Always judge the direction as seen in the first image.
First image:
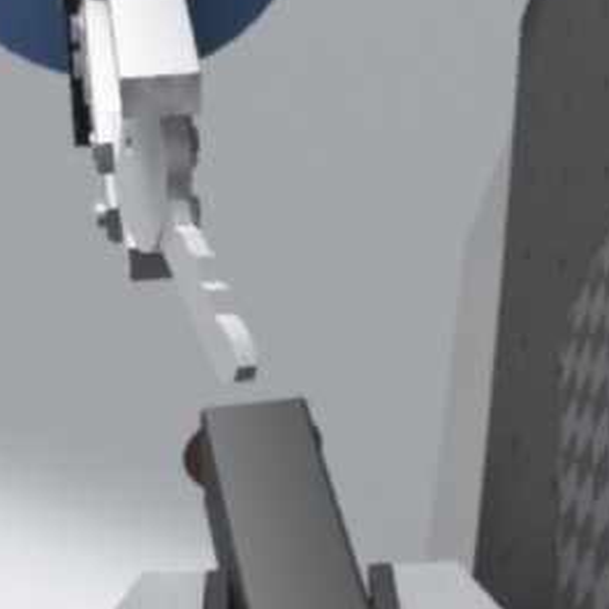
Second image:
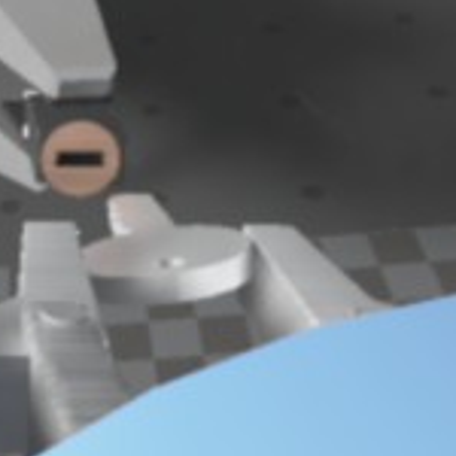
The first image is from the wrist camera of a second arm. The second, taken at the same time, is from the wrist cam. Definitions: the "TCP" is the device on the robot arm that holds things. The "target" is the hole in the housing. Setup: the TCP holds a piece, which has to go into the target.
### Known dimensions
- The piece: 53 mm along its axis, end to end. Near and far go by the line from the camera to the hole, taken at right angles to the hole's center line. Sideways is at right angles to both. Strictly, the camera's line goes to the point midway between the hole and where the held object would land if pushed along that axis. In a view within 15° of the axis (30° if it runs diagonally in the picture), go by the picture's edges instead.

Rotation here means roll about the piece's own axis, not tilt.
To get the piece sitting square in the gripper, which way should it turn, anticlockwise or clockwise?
anticlockwise

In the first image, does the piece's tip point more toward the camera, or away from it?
toward
